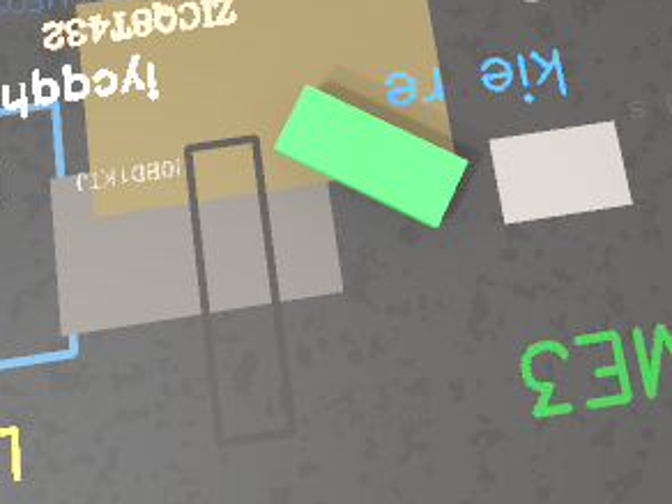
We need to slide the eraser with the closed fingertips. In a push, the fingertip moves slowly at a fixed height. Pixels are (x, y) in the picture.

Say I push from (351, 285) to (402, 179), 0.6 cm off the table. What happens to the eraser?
It slides, and turns counterclockwise by about 20° (seen from above).
